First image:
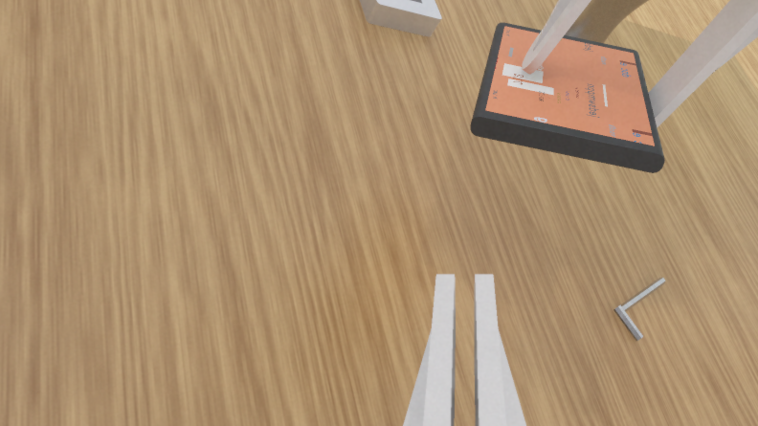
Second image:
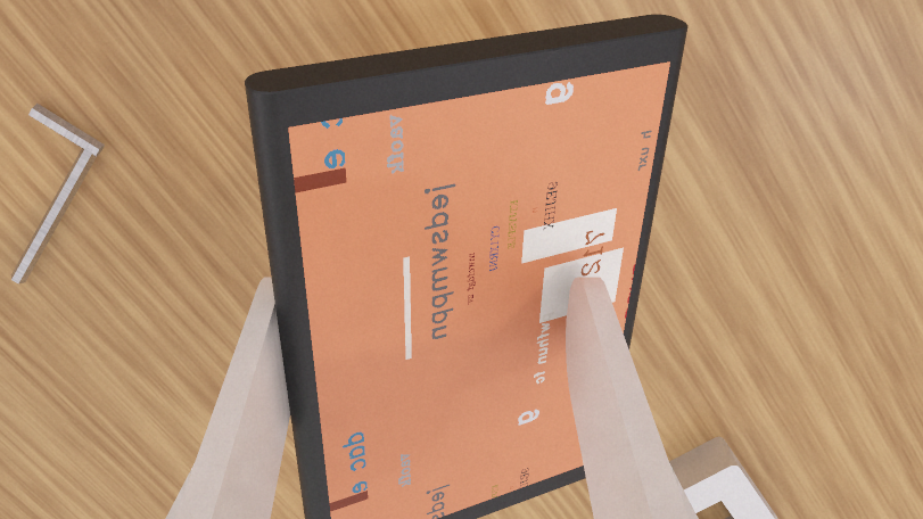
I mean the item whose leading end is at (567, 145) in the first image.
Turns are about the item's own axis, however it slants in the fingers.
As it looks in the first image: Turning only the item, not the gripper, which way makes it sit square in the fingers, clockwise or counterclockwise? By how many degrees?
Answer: clockwise, 23°
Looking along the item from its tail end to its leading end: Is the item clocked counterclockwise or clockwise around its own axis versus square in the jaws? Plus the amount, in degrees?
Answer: clockwise, 23°
